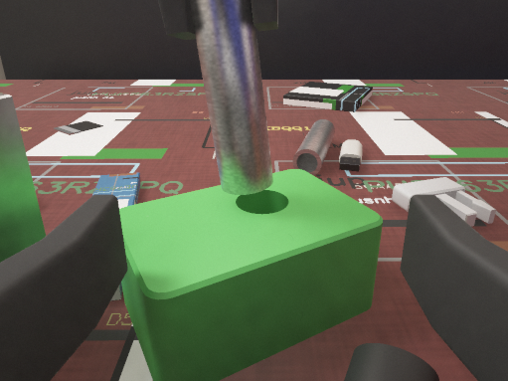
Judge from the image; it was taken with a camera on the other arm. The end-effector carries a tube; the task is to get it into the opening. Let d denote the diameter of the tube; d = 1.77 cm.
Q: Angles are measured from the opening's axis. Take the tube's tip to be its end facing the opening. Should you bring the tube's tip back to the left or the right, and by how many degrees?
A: The left, 6.6°
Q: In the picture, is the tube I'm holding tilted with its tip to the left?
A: No
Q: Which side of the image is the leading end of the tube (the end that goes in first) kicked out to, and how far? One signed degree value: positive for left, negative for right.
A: -6.6°
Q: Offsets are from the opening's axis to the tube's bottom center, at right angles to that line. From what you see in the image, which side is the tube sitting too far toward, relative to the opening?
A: The left
